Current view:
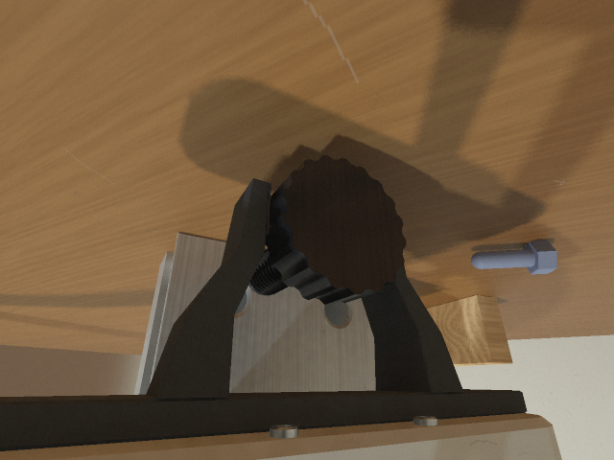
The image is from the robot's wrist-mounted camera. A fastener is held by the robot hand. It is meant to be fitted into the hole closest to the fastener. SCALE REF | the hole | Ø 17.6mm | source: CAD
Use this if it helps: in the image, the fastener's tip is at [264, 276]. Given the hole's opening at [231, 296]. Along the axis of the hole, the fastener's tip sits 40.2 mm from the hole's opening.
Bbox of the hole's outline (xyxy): [213, 279, 248, 314]
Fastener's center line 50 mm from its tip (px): [335, 230]
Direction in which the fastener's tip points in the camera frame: [-0.49, 0.37, 0.79]
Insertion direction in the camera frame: [-0.50, 0.37, 0.78]
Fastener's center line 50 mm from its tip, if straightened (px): [336, 229]
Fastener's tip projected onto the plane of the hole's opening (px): [232, 297]
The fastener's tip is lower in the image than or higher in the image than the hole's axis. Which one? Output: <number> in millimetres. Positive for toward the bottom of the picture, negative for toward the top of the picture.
0
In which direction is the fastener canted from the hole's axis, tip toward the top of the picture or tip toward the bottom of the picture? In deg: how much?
0°
